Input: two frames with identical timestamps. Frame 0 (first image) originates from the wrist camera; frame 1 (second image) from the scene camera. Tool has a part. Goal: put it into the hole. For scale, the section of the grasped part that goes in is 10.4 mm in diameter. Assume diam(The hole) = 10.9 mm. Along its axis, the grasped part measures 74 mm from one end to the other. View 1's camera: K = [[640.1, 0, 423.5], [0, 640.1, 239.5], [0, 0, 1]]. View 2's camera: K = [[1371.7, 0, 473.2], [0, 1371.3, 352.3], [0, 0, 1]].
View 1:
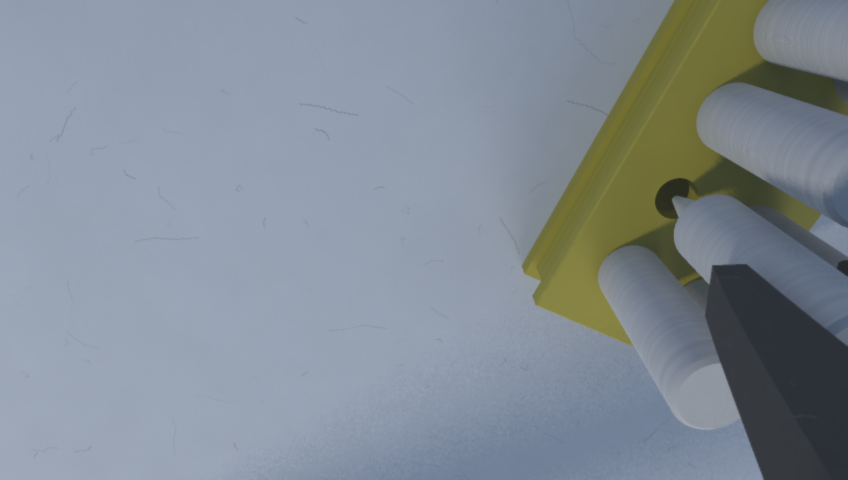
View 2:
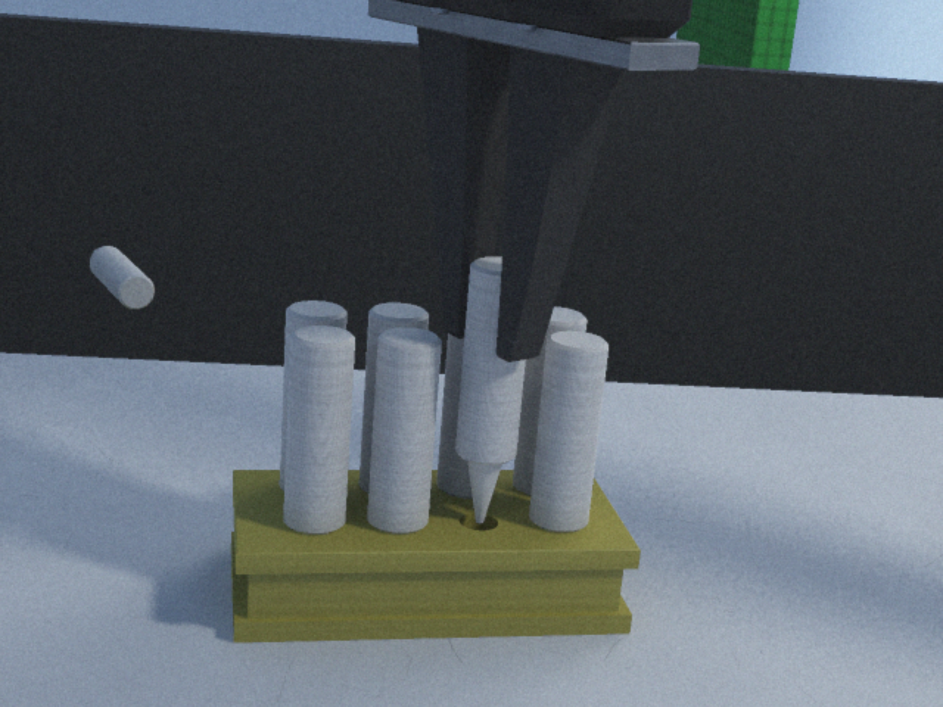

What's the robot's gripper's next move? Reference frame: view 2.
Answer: It's lined up and straight, so guide it straight in.

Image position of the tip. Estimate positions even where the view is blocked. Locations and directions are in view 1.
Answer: (676, 199)

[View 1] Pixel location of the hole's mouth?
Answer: (676, 198)

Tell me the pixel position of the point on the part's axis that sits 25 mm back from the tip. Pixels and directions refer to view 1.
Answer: (719, 236)

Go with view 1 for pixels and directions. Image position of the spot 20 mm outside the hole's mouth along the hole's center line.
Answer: (710, 227)

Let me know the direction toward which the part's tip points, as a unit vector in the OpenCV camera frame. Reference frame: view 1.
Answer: [-0.01, -0.38, 0.93]

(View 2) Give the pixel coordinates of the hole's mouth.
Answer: (478, 522)

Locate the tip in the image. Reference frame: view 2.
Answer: (479, 521)

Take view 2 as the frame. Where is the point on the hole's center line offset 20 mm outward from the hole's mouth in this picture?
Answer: (484, 455)

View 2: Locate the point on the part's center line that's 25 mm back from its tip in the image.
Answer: (487, 438)

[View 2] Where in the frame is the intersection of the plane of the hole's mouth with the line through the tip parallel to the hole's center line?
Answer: (479, 522)

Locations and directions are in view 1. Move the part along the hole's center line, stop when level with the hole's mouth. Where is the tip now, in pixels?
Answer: (676, 199)
